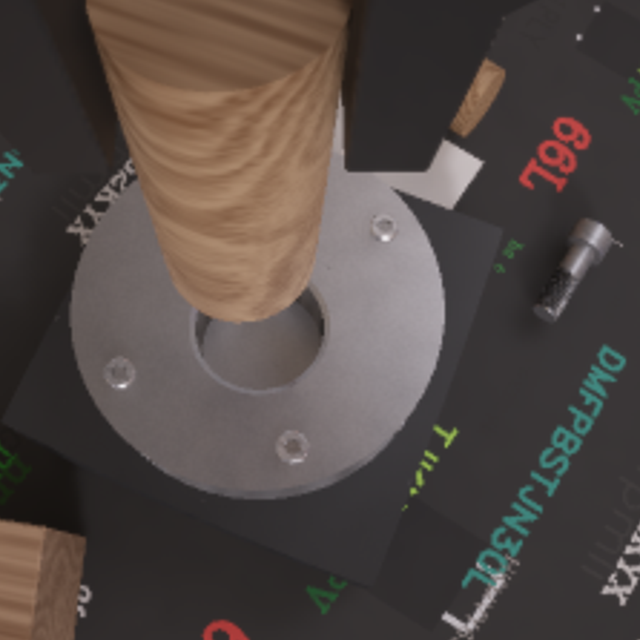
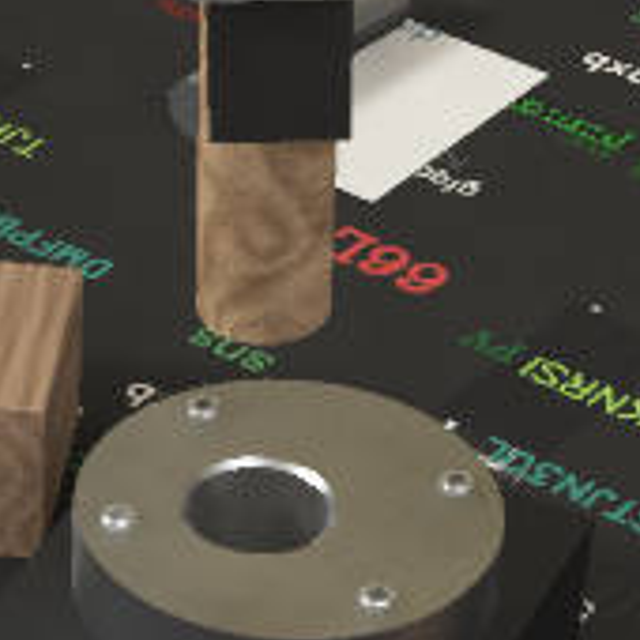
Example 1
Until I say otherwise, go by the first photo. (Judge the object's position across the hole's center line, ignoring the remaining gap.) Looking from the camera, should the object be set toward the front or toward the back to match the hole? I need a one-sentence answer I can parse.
It should be set toward the back.
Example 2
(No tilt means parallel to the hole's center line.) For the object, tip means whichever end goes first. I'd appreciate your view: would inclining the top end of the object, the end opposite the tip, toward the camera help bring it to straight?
No
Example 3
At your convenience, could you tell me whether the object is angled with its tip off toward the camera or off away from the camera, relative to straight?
Away
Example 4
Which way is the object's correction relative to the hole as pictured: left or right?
Right
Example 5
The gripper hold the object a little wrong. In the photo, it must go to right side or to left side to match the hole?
Right side
